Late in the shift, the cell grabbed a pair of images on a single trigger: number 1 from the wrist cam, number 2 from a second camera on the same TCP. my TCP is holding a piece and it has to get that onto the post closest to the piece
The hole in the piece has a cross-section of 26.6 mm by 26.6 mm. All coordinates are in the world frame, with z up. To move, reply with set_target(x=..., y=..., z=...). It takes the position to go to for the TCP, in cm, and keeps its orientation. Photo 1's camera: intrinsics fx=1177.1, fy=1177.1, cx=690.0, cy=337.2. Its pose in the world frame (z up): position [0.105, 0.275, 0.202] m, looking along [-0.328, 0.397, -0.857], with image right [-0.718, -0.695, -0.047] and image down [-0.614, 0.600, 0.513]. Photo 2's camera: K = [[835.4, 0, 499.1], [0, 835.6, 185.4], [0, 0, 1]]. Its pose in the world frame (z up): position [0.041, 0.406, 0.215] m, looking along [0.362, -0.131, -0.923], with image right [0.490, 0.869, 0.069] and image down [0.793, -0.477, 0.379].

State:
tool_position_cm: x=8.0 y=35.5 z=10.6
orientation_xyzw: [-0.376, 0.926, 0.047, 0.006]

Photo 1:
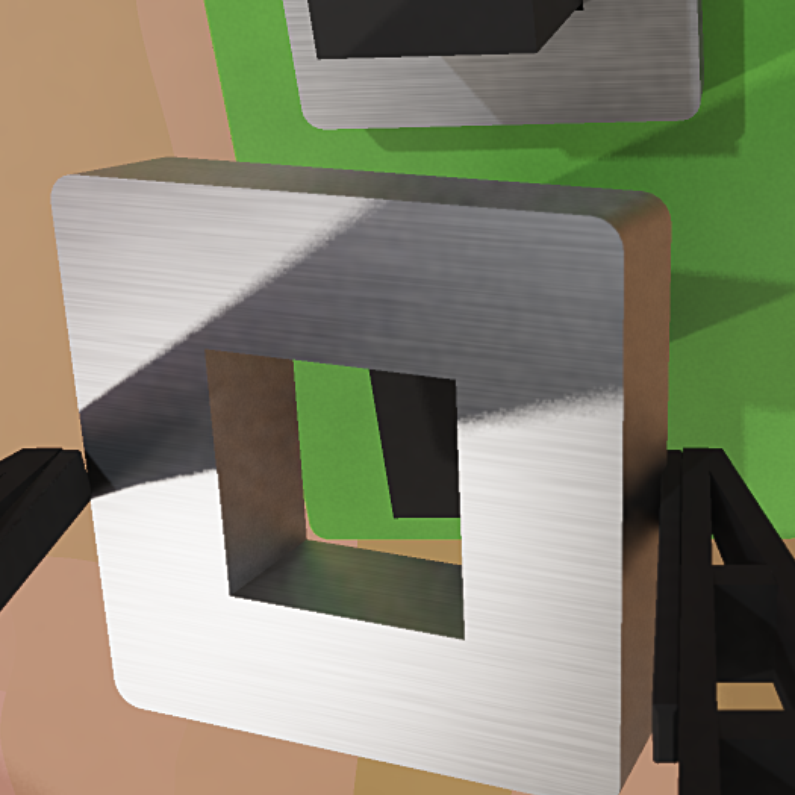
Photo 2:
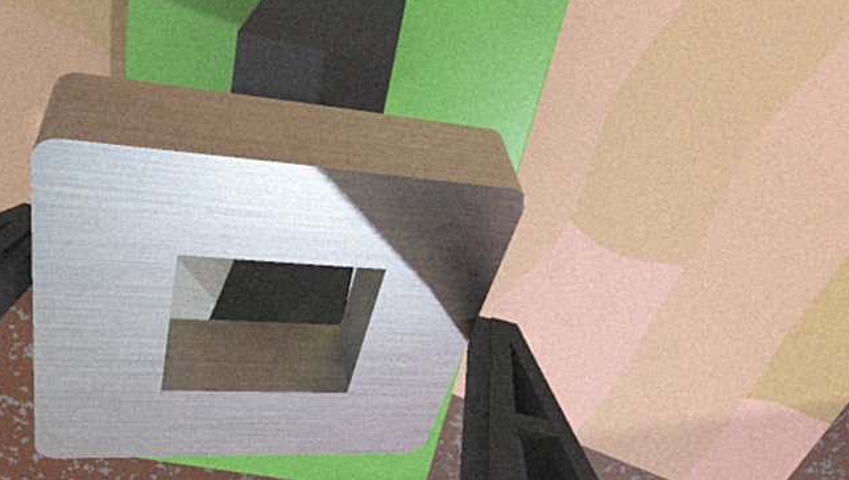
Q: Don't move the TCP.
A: set_target(x=8.0, y=35.5, z=10.6)
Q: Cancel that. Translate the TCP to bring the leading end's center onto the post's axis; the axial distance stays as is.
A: set_target(x=7.0, y=36.3, z=10.7)
